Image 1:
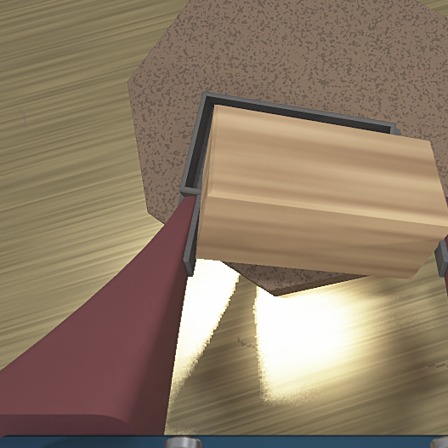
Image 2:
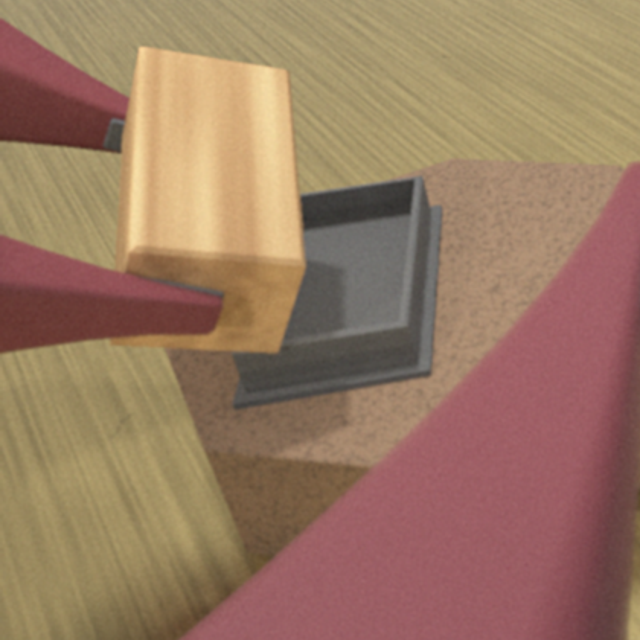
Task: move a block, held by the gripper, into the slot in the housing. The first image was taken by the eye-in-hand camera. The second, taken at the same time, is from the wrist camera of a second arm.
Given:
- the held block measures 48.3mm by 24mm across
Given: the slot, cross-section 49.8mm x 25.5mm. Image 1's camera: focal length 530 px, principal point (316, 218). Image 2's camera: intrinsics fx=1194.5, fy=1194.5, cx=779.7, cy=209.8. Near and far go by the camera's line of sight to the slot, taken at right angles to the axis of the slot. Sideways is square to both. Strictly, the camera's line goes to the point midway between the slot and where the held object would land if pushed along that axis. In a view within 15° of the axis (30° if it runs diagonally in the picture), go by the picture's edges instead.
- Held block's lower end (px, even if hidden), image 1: (305, 226)
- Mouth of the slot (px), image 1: (289, 156)
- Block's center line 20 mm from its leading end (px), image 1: (330, 169)
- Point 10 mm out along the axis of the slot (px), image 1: (287, 142)
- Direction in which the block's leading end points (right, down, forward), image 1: [-0.27, 0.59, 0.76]
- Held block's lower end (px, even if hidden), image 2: (195, 243)
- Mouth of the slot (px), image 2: (337, 254)
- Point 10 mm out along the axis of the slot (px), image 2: (323, 207)
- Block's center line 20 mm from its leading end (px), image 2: (217, 157)
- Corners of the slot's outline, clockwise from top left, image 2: (284, 198), (415, 178), (399, 320), (241, 346)
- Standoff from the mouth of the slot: 11.3 mm
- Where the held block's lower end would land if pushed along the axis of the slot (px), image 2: (216, 296)
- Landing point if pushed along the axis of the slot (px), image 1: (306, 235)
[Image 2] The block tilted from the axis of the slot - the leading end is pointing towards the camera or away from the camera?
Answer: Away
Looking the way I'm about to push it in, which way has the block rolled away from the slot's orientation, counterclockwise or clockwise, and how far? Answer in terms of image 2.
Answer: Counterclockwise, 10°.
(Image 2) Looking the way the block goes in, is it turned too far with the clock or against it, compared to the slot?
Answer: Against it
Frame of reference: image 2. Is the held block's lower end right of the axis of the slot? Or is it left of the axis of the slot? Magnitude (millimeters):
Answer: Left, 21.3 mm
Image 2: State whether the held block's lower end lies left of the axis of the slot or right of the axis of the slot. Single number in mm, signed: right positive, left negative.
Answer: -21.3
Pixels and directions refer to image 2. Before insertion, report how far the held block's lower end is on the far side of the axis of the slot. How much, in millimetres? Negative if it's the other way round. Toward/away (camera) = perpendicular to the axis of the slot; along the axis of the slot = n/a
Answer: -2.0
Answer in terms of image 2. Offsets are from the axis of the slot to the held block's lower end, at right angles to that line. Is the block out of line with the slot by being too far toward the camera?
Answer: Yes
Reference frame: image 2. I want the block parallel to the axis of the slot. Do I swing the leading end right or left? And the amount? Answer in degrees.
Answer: Right, 23°
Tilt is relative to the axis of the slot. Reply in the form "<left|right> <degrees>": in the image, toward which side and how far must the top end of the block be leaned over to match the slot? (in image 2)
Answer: left 23
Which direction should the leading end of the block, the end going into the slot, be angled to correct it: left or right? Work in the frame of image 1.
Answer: right
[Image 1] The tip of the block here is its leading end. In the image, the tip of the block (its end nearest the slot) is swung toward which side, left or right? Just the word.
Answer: left
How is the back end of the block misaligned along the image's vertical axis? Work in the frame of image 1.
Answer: Tilted up
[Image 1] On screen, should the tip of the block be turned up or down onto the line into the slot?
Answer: up
